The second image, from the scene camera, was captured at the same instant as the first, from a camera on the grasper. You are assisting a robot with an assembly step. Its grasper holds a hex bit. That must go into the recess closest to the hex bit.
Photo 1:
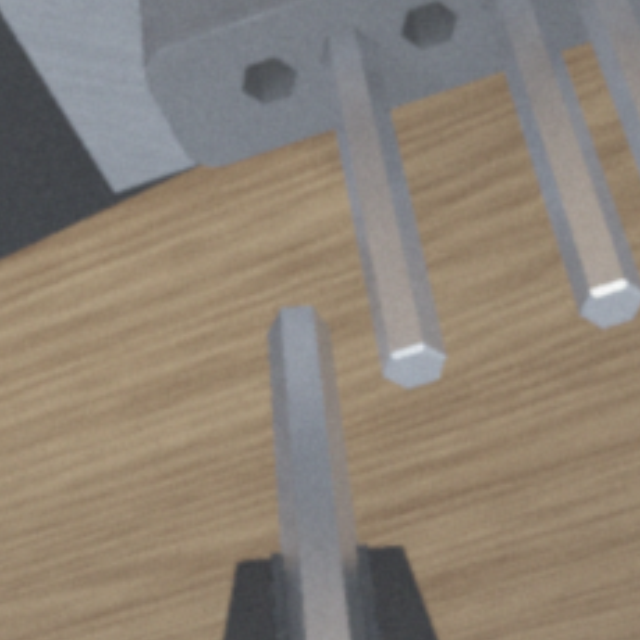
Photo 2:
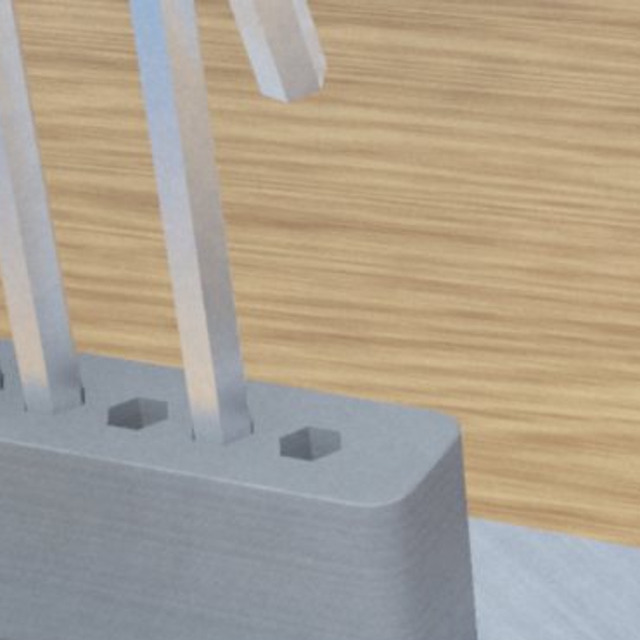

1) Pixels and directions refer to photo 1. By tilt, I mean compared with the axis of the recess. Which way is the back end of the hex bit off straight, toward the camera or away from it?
Toward the camera, by 17°.
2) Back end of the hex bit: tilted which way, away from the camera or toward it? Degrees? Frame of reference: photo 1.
Toward the camera, 17°
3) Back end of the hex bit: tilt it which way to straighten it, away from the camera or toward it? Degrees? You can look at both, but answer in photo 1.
Away from the camera, 17°
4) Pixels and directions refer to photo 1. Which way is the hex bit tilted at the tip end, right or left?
Right
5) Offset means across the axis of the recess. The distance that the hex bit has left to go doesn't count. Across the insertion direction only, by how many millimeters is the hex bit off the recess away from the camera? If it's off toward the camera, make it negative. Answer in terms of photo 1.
+4.0 mm
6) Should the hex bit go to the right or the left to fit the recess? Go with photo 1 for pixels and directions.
It should go to the right.
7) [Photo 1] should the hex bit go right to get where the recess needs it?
yes
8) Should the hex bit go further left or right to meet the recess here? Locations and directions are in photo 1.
right
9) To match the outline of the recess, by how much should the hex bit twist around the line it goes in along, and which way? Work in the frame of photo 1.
Anticlockwise, 16°.
